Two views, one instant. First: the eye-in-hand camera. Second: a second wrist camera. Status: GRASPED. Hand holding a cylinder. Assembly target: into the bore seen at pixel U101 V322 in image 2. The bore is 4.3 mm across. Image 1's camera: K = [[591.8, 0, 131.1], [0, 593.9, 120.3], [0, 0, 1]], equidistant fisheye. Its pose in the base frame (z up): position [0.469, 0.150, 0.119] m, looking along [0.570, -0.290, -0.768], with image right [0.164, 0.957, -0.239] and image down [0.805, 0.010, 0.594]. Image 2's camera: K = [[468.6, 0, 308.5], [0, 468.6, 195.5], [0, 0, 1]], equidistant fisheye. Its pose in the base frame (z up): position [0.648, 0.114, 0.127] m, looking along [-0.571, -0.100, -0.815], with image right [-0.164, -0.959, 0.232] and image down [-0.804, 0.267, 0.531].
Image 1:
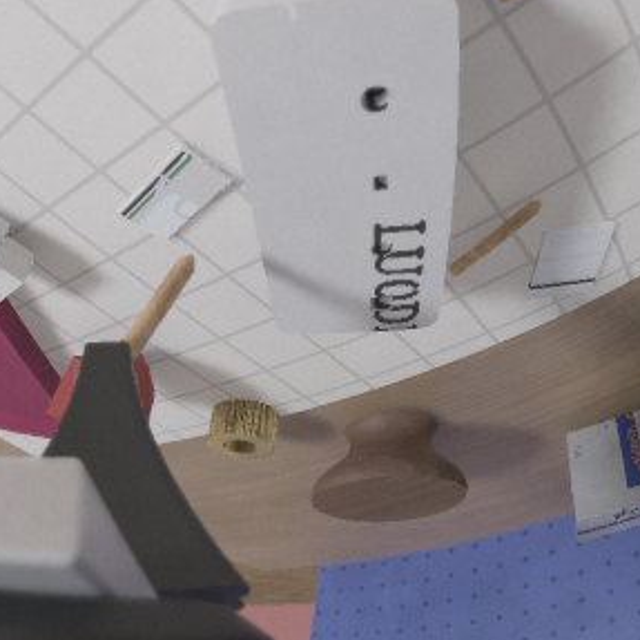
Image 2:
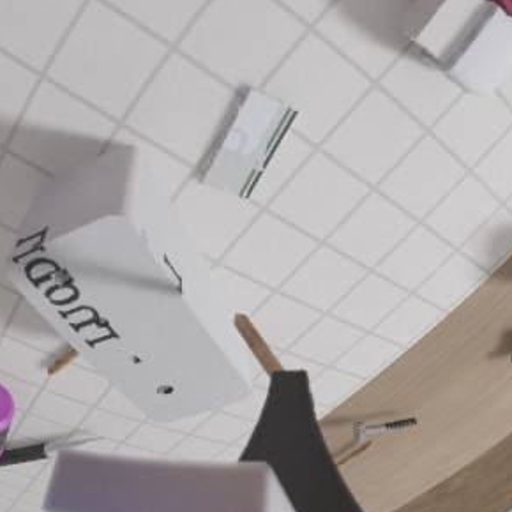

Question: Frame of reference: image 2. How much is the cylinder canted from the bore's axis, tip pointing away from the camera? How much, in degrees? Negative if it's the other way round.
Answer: 6
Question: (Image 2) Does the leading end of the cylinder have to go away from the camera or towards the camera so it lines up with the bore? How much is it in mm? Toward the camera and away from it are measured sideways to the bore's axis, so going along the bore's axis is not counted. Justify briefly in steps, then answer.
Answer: Image 2: tip at (236, 314), bore at (101, 322)
Image 1: tip at (192, 256), bore at (381, 250)
Let g be the gap along the axis, d the offset away from image 2's camera, and s the offset to the right in image 2
s ≈ 36.9 mm
In image 2 it looks -6.8 mm out along the axis: 0.74 g + 0.66 d - 0.12 s = -6.8
In image 1 it looks -1.8 mm out along the axis: 0.75 g - 0.56 d - 0.34 s = -1.8
Solving: g = 6.3 mm, d = -10.7 mm
Answer: 10.7 mm away
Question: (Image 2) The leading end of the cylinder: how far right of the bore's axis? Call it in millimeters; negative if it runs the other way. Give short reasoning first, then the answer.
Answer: Tip at (236, 314), bore at (101, 322)
Gap along the axis ≈ 6.3 mm
Pushed straight in, it lands at (234, 298)
Its miss has a component of 134.1 px right
Scale that way ≈ 3.63 px/mm
Offset = 134.1 / 3.63 = 36.9 mm
Answer: 36.9
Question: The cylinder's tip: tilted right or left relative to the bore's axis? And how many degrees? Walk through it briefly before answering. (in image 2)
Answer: Tip at (236, 314)
20 mm back along its center line: (272, 366)
If it were straight, that would be at (247, 376)
The difference has a component of 24.1 px right
At about 4.25 px/mm, that's 24.1 / 4.25 = 5.7 mm
Its tail end leans asin(5.7 / 20) = 17° that way, so its tip points left
Answer: 17° left
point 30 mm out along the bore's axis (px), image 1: (387, 380)
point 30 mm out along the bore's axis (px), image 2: (92, 414)
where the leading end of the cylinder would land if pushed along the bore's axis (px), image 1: (197, 233)
